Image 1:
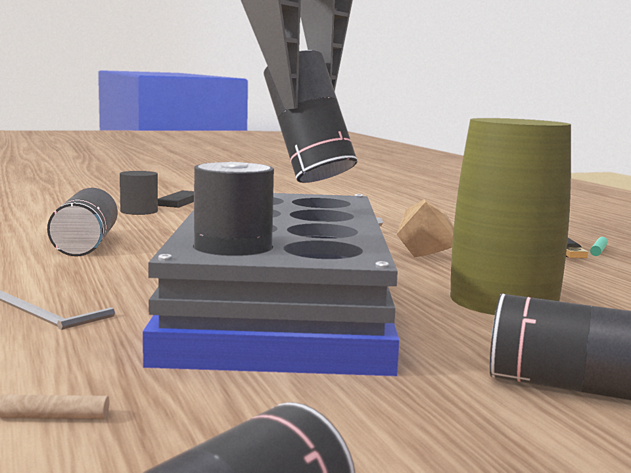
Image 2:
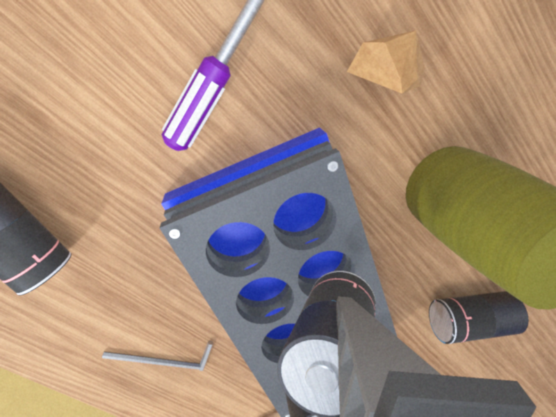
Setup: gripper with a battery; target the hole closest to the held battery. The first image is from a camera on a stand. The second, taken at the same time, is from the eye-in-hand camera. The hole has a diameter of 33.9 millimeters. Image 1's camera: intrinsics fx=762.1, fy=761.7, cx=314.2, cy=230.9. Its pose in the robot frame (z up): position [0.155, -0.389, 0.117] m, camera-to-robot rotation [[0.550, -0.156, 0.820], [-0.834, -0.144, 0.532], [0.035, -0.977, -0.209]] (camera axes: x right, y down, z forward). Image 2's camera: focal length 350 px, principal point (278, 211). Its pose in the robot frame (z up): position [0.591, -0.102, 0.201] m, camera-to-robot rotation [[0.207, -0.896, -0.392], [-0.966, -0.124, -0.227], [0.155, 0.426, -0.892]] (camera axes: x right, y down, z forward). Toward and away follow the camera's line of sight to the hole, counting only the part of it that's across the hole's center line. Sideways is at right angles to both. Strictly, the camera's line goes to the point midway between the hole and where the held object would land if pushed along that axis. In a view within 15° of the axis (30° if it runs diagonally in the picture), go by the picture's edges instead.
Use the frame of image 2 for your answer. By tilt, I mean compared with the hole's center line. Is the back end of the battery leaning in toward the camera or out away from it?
toward
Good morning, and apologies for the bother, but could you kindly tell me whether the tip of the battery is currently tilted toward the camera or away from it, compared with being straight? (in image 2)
Away
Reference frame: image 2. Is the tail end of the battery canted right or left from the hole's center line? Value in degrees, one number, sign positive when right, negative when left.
-18
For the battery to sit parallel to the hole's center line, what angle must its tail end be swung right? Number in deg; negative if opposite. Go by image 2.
18
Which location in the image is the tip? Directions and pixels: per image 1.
(327, 171)
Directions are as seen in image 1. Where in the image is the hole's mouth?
(321, 215)
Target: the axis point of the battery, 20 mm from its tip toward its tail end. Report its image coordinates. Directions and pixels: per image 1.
(315, 135)
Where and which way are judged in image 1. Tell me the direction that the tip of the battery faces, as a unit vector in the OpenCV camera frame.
[0.30, 0.94, -0.16]
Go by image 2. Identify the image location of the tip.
(342, 300)
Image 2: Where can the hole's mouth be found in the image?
(326, 276)
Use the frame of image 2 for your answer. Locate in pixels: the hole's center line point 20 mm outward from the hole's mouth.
(337, 298)
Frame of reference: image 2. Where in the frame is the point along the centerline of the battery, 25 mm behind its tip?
(335, 325)
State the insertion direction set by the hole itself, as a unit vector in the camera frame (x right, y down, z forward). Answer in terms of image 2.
[-0.16, -0.43, 0.89]
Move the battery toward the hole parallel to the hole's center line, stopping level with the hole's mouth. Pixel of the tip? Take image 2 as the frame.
(329, 274)
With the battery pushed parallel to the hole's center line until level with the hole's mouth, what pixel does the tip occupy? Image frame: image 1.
(325, 215)
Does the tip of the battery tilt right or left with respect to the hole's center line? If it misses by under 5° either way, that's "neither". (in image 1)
right
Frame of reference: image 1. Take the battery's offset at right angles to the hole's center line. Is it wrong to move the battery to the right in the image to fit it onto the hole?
Yes
